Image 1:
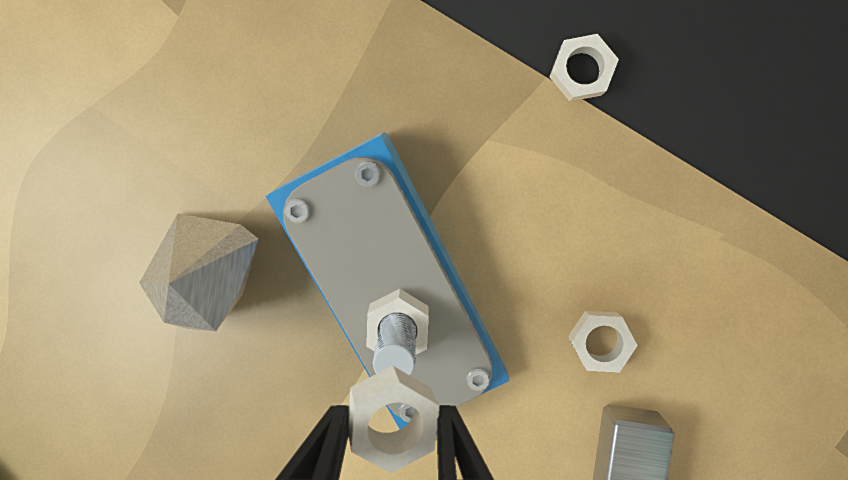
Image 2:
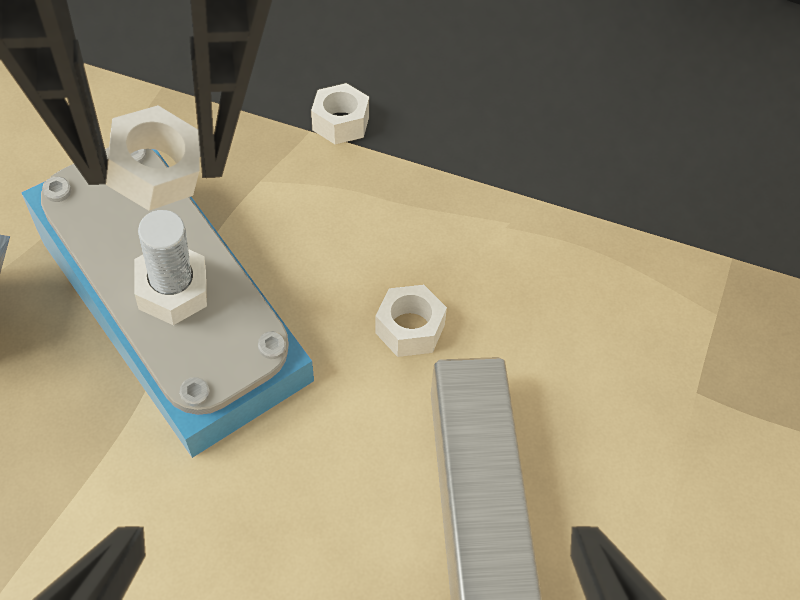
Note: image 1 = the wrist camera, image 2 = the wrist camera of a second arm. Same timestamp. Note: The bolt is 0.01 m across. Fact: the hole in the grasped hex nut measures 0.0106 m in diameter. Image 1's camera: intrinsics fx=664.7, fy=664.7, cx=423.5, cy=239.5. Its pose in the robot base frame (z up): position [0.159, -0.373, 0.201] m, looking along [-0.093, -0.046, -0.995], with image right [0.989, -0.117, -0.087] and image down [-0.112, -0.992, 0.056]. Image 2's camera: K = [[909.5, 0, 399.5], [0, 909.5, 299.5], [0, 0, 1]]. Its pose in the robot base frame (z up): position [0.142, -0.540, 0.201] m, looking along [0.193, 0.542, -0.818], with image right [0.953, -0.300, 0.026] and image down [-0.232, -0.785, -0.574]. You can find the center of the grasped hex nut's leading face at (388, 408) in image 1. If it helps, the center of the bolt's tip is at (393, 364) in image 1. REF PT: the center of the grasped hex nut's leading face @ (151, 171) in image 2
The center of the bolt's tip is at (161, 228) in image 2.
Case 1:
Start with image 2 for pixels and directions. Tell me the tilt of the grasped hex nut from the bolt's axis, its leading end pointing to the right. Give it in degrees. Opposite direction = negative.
-11.5
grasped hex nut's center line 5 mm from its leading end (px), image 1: (392, 420)
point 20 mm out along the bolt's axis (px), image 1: (389, 404)
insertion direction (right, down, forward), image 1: [0.00, -0.22, 0.97]
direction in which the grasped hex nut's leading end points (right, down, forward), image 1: [-0.20, -0.21, 0.96]
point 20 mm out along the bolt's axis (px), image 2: (152, 175)
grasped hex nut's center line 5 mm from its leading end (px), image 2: (153, 155)
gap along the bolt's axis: 22 mm
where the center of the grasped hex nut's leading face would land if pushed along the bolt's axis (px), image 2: (161, 228)
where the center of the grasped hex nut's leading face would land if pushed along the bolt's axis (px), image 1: (393, 364)
